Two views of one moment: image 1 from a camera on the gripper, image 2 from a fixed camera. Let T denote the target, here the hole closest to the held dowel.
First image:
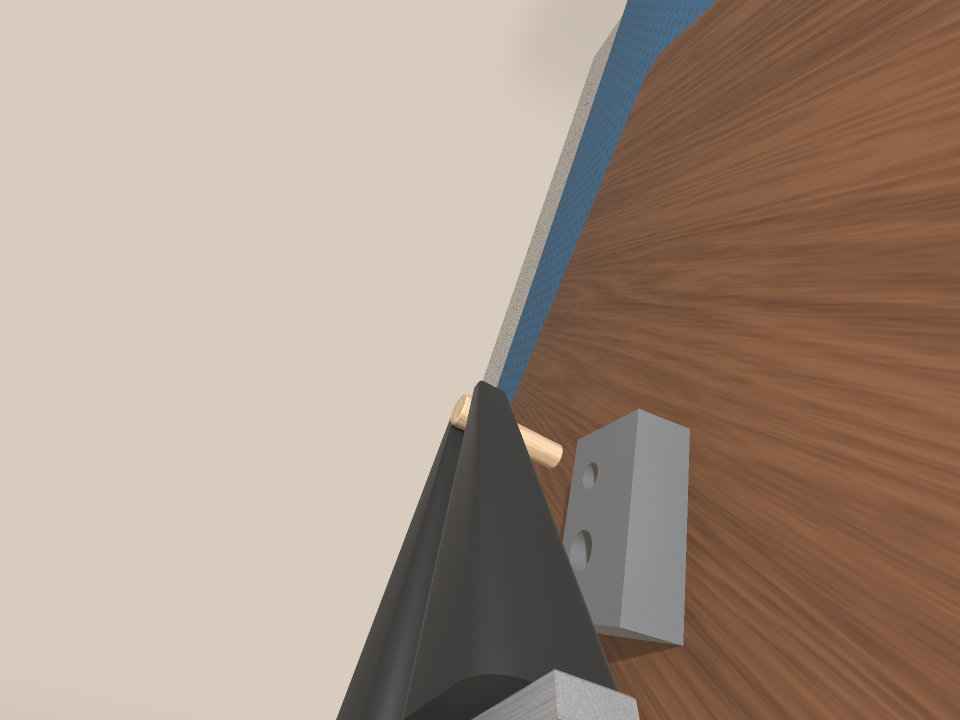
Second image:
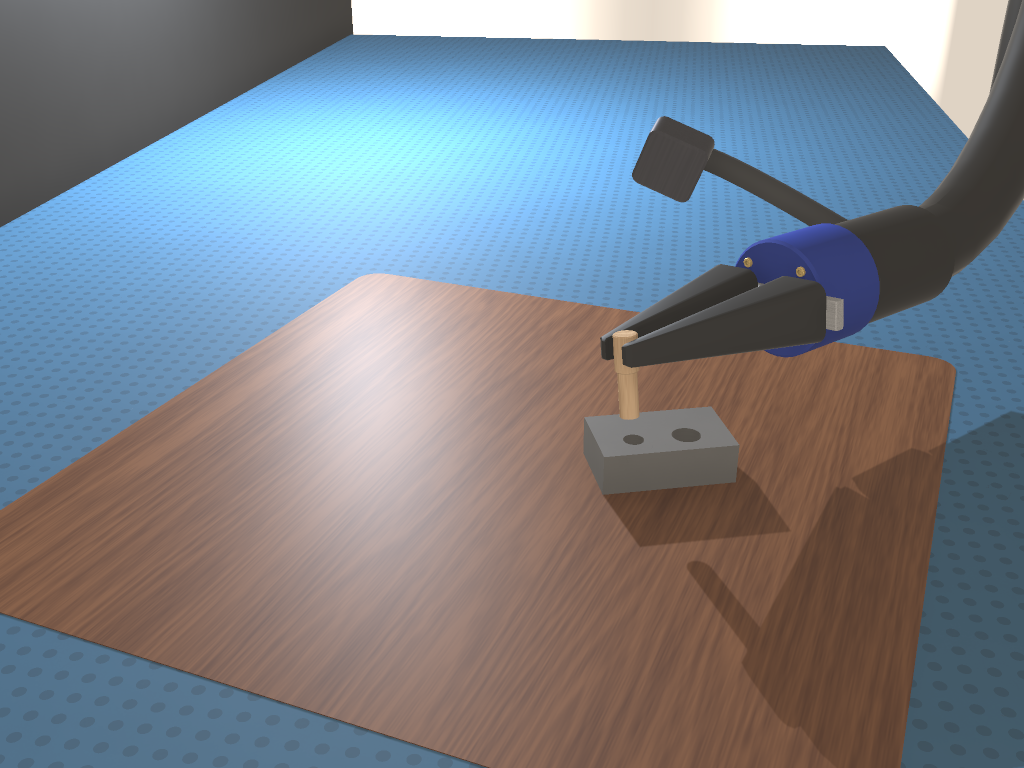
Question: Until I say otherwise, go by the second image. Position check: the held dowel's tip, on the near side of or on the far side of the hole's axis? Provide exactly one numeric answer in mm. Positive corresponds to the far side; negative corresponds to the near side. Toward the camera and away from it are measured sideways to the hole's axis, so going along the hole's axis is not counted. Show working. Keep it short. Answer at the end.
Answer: The second image: tip at (629, 416), hole at (633, 439)
The first image: tip at (554, 456), hole at (590, 475)
Let g be the gap along the axis, d the offset away from the second image's camera, and s the offset to the right in the second image
s ≈ -2.5 mm
In the second image it looks 11.0 mm out along the axis: 0.88 g + 0.48 d = 11.0
In the first image it looks 13.8 mm out along the axis: 0.89 g - 0.45 d - 0.03 s = 13.8
Solving: g = 14.0 mm, d = -2.8 mm
=> -2.8
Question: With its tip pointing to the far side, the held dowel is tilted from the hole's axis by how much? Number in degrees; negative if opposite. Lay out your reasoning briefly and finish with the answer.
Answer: If it were straight, the held dowel would be seen about 62° from end-on
It's seen about 68° from end-on
Its rear end leans 68 - 62 = 6° to the far side, so its tip points to the near side
=> -6
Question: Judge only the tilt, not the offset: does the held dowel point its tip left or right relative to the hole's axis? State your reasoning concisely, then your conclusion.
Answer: Tip at (629, 416)
30 mm back along its center line: (626, 355)
If it were straight, that would be at (632, 358)
The difference has a component of 6.3 px left
At about 2.19 px/mm, that's 6.3 / 2.19 = 2.9 mm
Its rear end leans asin(2.9 / 30) = 6° that way, so its tip points right
=> Right
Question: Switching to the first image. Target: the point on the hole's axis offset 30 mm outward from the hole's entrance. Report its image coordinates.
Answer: (515, 449)
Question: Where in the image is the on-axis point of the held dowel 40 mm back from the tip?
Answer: (459, 409)
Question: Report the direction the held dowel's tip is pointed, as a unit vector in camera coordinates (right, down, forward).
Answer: [0.85, 0.45, 0.27]
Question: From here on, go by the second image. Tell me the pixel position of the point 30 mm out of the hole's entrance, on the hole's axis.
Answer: (636, 383)
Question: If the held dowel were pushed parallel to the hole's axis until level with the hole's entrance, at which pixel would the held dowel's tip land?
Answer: (628, 442)
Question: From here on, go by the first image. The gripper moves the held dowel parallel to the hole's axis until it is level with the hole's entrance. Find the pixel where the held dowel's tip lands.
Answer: (588, 468)
